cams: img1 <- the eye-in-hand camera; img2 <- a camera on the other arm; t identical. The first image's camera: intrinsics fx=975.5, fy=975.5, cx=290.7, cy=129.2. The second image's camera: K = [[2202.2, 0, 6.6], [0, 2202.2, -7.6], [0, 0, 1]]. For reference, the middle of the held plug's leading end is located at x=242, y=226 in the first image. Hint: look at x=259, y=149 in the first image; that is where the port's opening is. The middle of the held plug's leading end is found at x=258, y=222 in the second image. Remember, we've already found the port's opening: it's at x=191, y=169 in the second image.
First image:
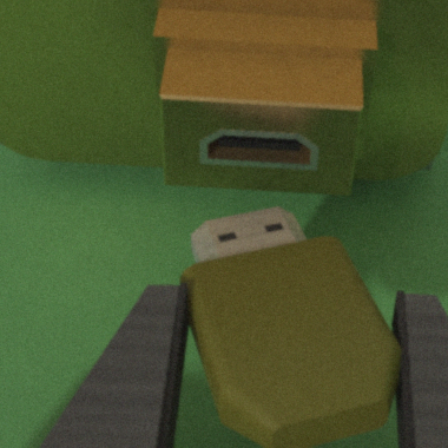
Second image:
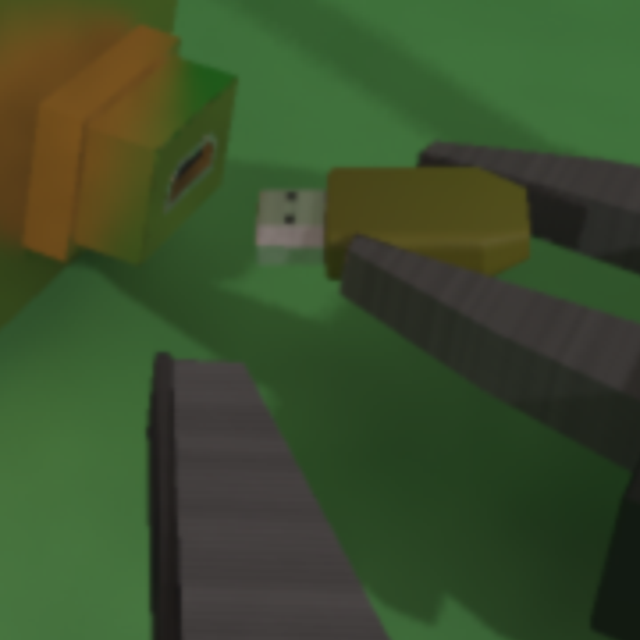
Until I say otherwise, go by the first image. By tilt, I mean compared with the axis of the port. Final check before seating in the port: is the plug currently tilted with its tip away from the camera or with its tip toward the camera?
It is tilted with its tip 12° away from the camera.
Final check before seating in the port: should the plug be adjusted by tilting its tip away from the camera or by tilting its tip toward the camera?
It should be adjusted by tilting its tip 12° toward the camera.
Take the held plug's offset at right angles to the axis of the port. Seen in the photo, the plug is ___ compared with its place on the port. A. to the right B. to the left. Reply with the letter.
B
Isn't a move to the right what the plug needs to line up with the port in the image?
Yes
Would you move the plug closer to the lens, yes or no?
Yes
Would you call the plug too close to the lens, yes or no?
No
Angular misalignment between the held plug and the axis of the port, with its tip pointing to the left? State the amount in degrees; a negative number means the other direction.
18
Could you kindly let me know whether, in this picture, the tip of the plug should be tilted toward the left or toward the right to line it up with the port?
The tip should be tilted toward the right.
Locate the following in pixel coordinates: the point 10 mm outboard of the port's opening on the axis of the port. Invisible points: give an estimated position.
x=255, y=203
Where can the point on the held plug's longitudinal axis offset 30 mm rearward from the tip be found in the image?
x=316, y=394
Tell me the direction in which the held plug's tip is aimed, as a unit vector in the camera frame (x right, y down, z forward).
[-0.30, -0.52, 0.80]
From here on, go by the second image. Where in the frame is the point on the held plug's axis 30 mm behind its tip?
x=490, y=222
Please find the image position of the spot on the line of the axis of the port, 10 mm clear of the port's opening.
x=260, y=192
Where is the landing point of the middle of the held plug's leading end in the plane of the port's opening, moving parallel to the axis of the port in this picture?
x=183, y=196
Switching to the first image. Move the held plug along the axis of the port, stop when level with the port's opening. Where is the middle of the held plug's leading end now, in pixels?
x=247, y=166
